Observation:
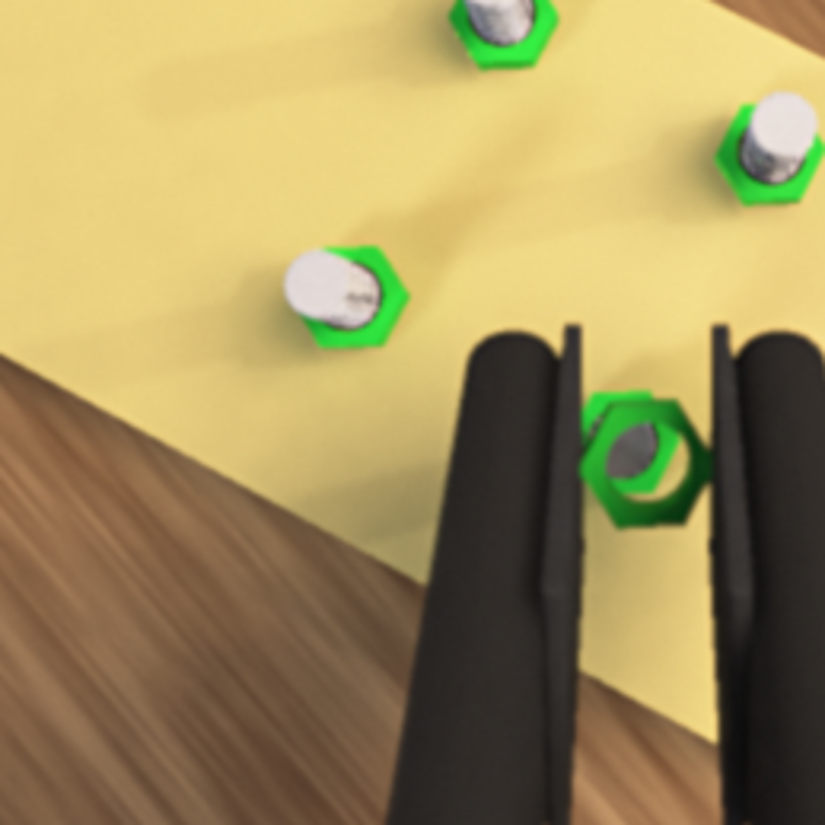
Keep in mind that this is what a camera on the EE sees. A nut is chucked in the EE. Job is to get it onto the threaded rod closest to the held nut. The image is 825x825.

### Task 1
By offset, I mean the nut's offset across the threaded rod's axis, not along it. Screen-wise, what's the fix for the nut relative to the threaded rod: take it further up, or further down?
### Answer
Take it further up on the screen.

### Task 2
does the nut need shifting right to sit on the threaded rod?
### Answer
no

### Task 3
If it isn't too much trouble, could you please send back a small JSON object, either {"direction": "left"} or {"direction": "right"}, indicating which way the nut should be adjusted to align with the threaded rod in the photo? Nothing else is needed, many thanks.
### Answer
{"direction": "left"}

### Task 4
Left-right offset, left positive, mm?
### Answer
-2 mm

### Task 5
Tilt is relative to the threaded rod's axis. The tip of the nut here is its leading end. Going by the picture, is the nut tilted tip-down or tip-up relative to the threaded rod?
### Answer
tip-up
